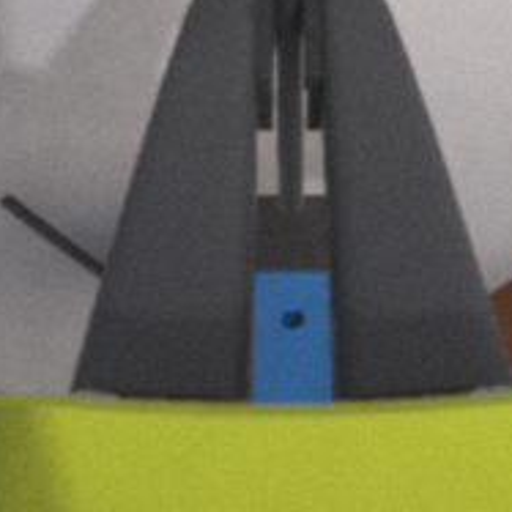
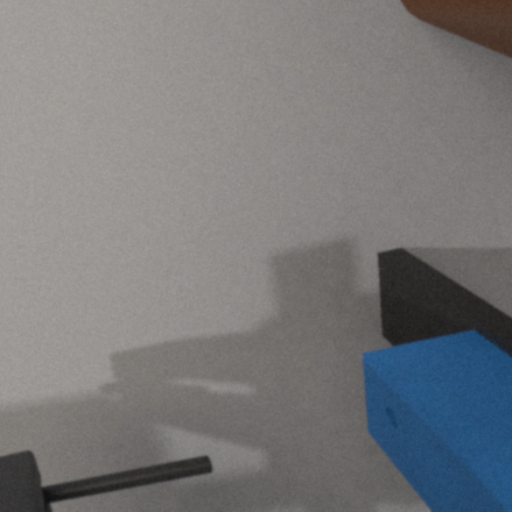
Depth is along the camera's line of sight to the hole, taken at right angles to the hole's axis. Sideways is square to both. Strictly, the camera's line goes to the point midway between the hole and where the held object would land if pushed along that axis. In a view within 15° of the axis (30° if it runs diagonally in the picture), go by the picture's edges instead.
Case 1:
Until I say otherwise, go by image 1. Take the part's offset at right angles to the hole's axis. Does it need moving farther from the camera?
Yes.
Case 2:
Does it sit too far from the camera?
No.
